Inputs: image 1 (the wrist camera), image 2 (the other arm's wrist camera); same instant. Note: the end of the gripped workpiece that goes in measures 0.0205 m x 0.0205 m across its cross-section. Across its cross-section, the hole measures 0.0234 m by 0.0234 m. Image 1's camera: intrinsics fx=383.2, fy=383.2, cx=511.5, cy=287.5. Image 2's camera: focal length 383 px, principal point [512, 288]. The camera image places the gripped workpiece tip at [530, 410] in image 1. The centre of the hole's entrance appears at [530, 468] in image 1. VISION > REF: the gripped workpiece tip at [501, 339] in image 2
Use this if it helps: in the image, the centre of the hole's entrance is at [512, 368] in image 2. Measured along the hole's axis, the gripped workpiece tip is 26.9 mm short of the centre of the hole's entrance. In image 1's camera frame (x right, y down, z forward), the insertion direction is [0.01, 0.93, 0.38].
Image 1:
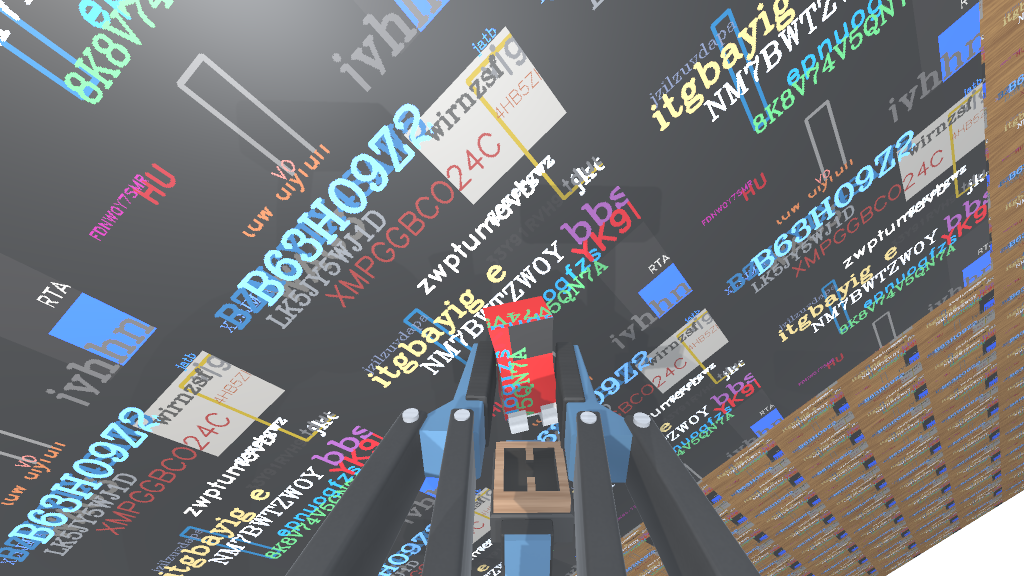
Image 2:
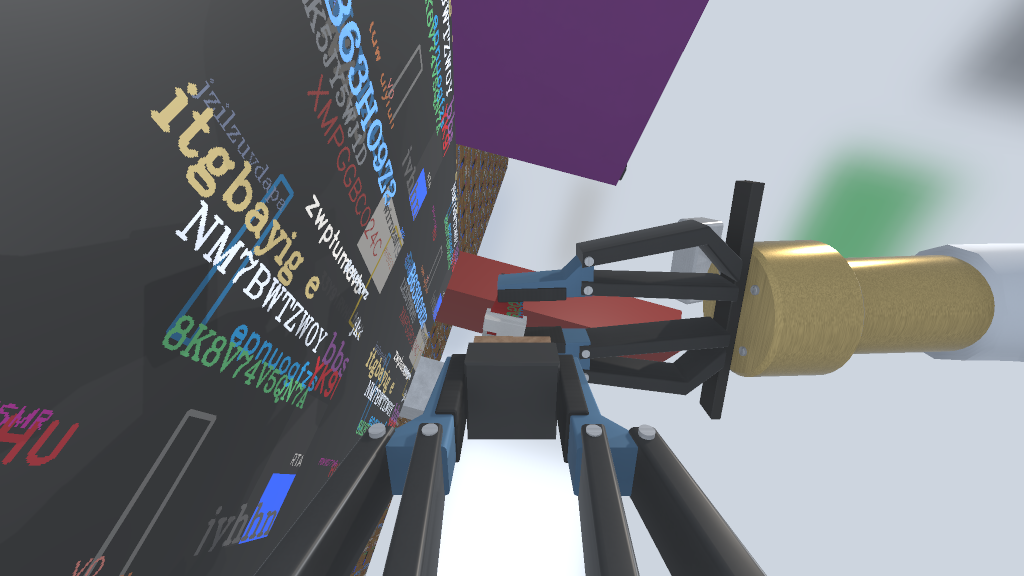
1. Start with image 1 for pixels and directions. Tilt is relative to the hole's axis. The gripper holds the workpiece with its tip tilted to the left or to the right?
The tip is tilted to the right.
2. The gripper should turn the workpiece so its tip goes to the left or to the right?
So the tip goes to the left.
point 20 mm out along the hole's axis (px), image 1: [530, 432]
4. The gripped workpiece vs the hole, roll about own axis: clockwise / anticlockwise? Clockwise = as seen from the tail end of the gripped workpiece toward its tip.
anticlockwise
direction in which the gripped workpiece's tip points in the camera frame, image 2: [-0.10, 0.46, -0.88]
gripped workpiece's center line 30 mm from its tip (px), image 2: [508, 308]
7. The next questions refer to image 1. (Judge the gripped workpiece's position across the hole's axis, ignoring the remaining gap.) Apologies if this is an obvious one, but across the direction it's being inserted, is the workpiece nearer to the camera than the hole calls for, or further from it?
further
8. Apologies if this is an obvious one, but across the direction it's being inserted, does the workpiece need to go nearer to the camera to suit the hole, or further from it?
nearer
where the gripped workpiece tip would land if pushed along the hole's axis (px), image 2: [499, 368]
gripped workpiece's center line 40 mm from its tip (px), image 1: [519, 333]
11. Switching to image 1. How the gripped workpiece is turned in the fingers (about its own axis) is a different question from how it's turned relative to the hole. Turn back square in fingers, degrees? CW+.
+13°
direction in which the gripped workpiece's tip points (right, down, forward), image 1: [0.13, 0.88, 0.46]
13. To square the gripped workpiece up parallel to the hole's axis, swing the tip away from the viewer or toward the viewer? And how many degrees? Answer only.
toward, 6 deg
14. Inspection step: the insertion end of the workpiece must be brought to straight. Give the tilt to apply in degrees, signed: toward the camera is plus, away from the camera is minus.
6°
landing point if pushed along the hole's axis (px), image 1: [529, 458]
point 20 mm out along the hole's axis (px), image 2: [512, 346]
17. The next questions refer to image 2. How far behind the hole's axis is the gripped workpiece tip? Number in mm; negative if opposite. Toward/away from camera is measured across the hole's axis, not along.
0
